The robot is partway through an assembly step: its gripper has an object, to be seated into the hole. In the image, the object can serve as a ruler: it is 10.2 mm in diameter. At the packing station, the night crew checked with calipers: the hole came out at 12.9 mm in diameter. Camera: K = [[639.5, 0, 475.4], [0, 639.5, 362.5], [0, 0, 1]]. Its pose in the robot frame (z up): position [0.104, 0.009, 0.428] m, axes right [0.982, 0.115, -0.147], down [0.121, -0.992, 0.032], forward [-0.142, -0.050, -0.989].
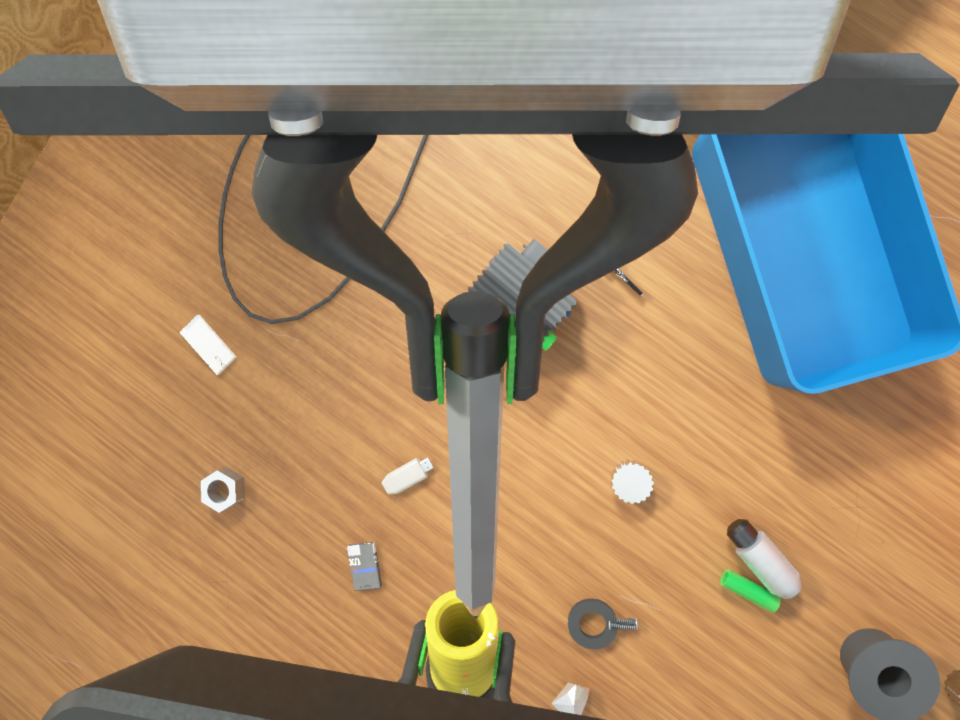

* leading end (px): (475, 616)
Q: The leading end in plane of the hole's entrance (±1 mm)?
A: no
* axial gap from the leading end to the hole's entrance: 11.0 mm
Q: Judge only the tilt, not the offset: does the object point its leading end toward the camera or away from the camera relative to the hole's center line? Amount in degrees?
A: 3.0° away
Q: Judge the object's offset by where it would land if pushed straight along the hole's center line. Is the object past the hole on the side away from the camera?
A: No
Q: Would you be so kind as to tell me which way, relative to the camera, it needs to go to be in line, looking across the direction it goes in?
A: Away from the camera
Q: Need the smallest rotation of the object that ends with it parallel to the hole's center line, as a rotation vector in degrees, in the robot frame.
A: [-3, 0, 0]
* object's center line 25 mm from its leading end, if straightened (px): (475, 564)
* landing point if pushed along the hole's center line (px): (475, 636)
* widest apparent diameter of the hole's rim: 47 px
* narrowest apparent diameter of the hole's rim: 44 px
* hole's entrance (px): (461, 622)
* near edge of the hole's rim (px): (462, 645)
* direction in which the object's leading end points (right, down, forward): [0.00, 0.72, 0.70]
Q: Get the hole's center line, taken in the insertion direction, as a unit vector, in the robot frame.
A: [0.00, -0.78, -0.63]
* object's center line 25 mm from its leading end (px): (475, 569)
